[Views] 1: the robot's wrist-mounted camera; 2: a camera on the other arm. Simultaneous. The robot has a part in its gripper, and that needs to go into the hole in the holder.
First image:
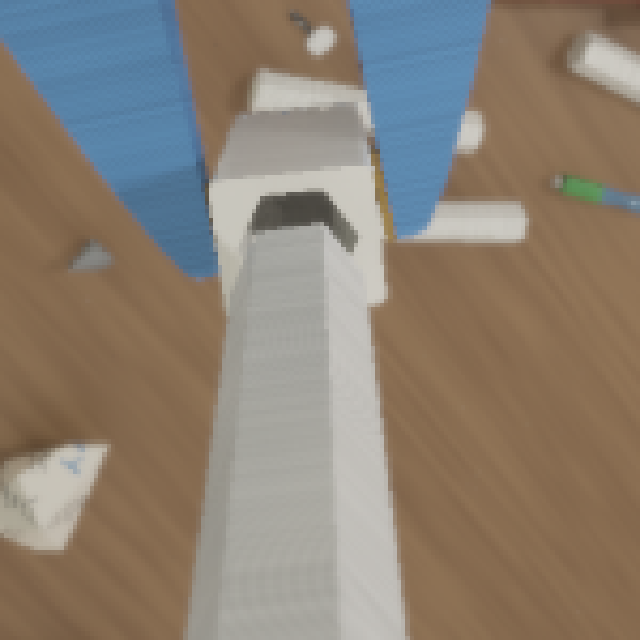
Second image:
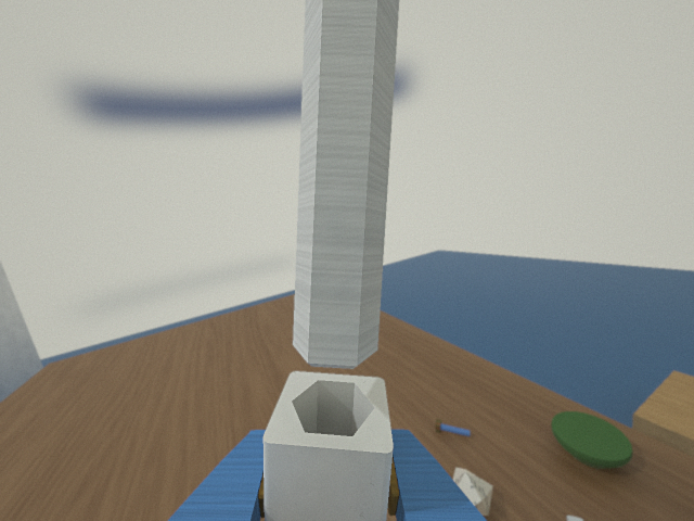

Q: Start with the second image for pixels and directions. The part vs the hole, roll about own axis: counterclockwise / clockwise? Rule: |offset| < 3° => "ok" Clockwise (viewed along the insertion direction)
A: ok

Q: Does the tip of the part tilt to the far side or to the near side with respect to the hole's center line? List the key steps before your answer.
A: Tip at [334, 352]
50 mm back along its center line: [346, 123]
If it were straight, that would be at [345, 111]
The difference has a component of 9.5 px to the far side
At about 1.64 px/mm, that's 9.5 / 1.64 = 5.8 mm
Its tail end leans asin(5.8 / 50) = 7° that way, so its tip points to the near side
Final answer: Near side
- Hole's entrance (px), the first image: [298, 243]
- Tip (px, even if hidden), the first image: [297, 276]
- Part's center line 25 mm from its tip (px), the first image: [296, 371]
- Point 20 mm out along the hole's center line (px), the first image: [295, 291]
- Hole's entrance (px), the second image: [332, 404]
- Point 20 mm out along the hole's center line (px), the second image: [336, 324]
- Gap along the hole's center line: 13.0 mm
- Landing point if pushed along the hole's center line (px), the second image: [332, 403]
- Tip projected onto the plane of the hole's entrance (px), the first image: [299, 246]

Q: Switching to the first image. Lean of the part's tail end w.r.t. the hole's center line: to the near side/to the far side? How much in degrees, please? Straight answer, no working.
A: 7° to the far side

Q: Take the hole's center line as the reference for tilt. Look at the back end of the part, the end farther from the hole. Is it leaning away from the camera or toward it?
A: Away
